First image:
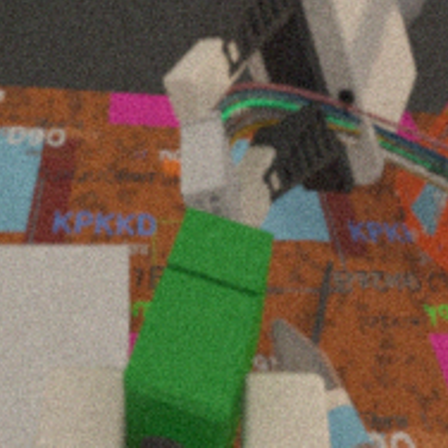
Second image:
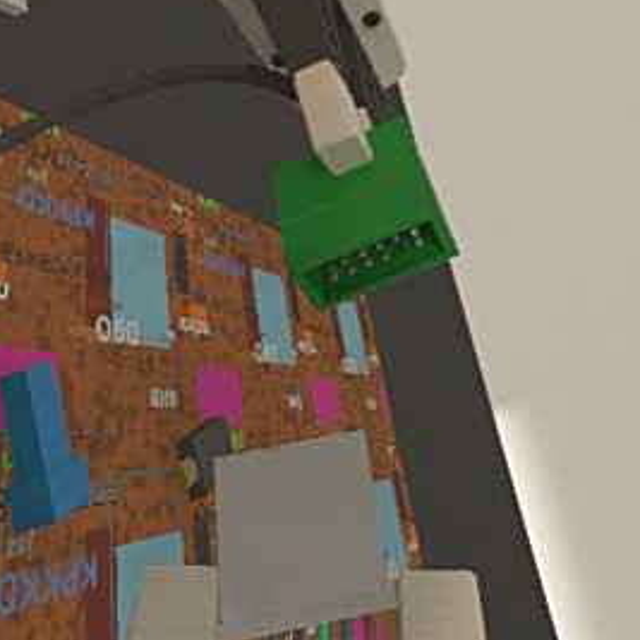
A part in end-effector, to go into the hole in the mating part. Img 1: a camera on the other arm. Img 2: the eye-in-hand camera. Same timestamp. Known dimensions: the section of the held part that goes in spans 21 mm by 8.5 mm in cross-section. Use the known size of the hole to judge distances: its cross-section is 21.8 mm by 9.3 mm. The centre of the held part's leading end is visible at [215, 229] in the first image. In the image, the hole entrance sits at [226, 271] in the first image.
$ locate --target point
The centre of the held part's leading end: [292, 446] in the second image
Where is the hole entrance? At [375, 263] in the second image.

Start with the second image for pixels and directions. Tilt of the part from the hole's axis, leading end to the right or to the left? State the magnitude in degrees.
Right, 2°

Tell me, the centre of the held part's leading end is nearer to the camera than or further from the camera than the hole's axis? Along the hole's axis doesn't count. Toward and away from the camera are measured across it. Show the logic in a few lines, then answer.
The second image: leading end at [292, 446], hole at [375, 263]
The first image: leading end at [215, 229], hole at [226, 271]
Let g be the gap along the axis, d the offset away from the second image's camera, and s the offset to the right in the second image
s ≈ -17.2 mm
In the second image it looks 21.5 mm out along the axis: 0.78 g + 0.62 d + 0.06 s = 21.5
In the first image it looks -4.4 mm across the axis (right is positive): -0.92 d - 0.4 s = -4.4
Solving: g = 19.1 mm, d = 12.3 mm
Answer: Further

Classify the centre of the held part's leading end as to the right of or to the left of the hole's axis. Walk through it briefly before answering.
Leading end at [292, 446], hole at [375, 263]
Gap along the axis ≈ 19.2 mm
Pushed straight in, it lands at [280, 331]
Its miss has a component of 105.4 px to the left
Scale that way ≈ 6.14 px/mm
Offset = 105.4 / 6.14 = 17.2 mm
Answer: Left

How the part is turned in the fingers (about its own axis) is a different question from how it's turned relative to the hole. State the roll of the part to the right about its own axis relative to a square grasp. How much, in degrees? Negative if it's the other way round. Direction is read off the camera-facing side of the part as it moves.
-4

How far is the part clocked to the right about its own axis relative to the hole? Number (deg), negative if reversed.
+16

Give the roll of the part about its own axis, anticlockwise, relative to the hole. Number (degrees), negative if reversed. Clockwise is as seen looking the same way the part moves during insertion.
-16

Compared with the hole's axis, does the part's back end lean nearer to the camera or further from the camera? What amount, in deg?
Further, 21°

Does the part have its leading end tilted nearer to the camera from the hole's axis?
Yes
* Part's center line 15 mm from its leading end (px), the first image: [211, 170]
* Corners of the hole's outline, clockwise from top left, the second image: [301, 272], [430, 219], [446, 253], [324, 303]
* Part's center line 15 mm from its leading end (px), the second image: [305, 573]
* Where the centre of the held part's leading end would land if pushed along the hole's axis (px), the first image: [181, 329]
